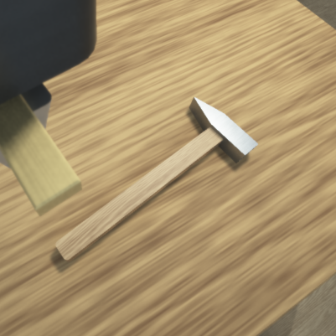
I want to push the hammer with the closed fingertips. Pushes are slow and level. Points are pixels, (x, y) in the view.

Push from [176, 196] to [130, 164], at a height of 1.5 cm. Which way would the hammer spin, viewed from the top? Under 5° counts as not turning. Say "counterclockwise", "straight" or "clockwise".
clockwise

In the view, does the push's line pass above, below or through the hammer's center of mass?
Below it

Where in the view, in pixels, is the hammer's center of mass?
[213, 139]

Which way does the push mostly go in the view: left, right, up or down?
left
